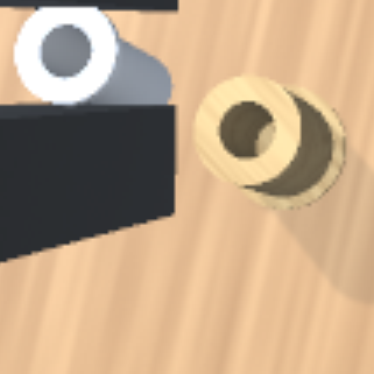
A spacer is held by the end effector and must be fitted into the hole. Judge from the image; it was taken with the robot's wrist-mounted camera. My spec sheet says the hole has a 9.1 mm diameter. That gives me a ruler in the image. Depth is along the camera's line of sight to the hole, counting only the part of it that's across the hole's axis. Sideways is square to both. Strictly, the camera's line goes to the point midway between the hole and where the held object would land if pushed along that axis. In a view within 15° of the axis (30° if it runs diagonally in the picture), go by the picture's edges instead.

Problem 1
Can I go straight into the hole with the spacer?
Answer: No. Shift the spacer 1 mm up in the image. Then push it straight in.
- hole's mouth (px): (247, 130)
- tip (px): (139, 87)
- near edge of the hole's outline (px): (272, 141)
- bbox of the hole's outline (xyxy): [219, 101, 275, 159]
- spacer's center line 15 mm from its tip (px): (102, 69)
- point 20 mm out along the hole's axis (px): (212, 114)
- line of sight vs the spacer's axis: 18.3°
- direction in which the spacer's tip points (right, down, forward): [0.17, 0.15, 0.97]
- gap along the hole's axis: 54 mm
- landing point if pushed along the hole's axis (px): (246, 135)
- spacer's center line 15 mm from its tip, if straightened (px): (99, 69)
